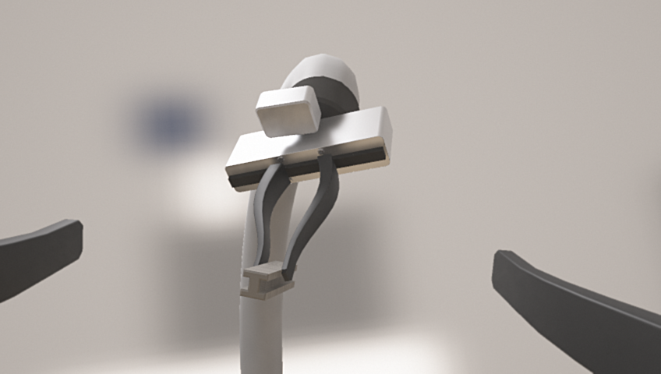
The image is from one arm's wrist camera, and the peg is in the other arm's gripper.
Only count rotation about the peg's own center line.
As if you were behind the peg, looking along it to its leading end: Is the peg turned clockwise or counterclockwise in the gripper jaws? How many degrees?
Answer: 17 degrees counterclockwise
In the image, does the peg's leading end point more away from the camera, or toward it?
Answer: toward
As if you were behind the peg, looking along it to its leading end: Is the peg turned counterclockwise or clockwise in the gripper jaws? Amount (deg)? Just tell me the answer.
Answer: 17 degrees counterclockwise
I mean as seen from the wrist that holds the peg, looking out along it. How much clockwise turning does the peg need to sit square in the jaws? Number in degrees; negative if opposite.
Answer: 17
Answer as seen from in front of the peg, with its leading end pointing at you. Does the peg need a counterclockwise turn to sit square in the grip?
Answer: yes
